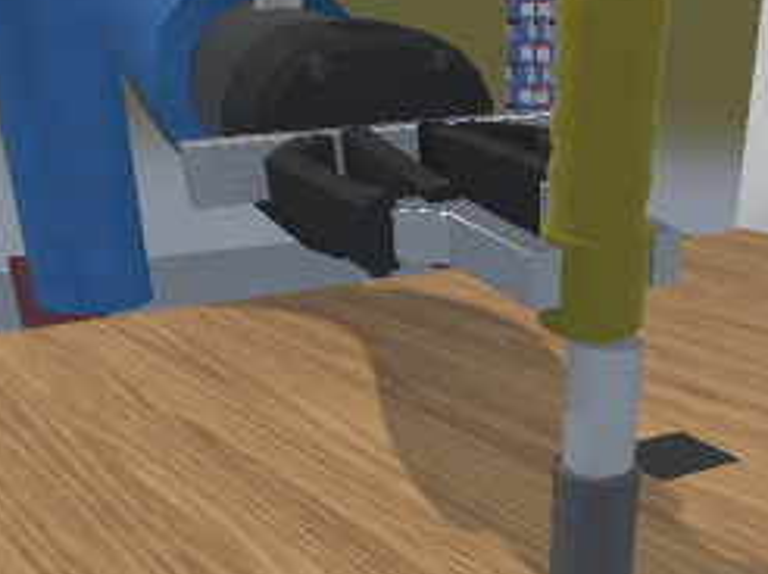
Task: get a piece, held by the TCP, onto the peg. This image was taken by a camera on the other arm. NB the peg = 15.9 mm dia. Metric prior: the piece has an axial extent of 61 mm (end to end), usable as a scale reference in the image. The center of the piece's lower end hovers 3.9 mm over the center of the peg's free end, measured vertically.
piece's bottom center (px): (589, 321)
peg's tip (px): (605, 340)
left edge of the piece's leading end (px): (537, 317)
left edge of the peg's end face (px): (567, 338)
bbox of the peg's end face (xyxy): [567, 330, 643, 351]
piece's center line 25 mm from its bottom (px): (598, 198)
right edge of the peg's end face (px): (643, 342)
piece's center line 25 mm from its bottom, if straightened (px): (597, 193)
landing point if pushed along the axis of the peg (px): (588, 339)
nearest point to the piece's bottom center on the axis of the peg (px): (606, 321)

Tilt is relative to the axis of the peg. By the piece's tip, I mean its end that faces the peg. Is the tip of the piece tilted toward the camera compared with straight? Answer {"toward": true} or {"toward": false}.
{"toward": false}
